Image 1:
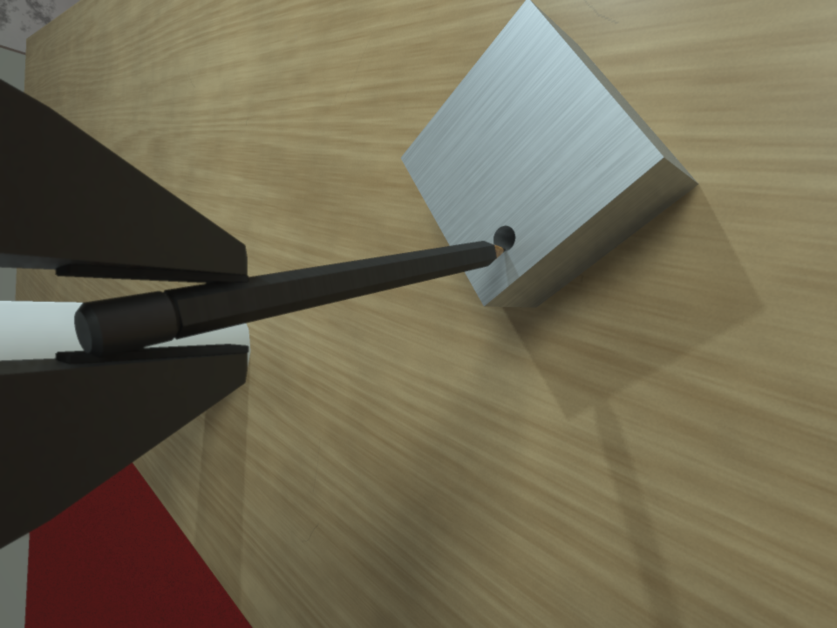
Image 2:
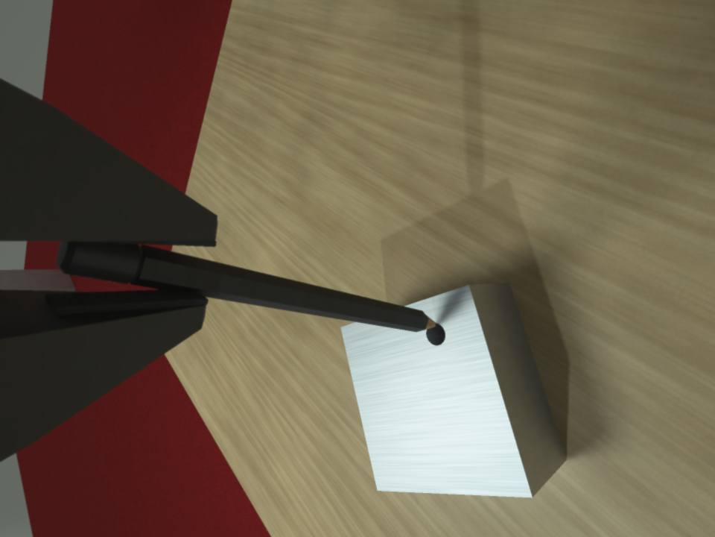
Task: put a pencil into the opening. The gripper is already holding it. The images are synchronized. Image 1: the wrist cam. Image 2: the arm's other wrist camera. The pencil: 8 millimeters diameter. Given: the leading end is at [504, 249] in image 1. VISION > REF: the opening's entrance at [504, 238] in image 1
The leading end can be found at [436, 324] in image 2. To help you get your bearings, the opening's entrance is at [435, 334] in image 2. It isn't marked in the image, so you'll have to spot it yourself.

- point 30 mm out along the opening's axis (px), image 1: [445, 226]

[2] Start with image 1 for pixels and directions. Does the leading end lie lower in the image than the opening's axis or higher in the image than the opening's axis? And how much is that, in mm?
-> lower, 3 mm

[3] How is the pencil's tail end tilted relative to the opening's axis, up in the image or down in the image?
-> down
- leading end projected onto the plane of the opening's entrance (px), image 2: [437, 324]
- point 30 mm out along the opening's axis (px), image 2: [386, 344]
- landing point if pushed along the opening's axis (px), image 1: [504, 249]
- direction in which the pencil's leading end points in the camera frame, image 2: [0.67, 0.20, 0.72]
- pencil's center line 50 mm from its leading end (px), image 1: [407, 268]

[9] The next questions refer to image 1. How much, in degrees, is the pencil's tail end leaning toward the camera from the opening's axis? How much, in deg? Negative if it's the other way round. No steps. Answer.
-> 6

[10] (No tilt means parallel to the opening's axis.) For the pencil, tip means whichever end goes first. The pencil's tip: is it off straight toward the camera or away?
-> Away, by 6°.

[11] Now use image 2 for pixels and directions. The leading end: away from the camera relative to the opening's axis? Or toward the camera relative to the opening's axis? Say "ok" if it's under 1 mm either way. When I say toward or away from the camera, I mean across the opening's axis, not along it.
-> toward

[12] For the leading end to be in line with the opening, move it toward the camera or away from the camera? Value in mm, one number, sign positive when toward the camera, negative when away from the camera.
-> -2
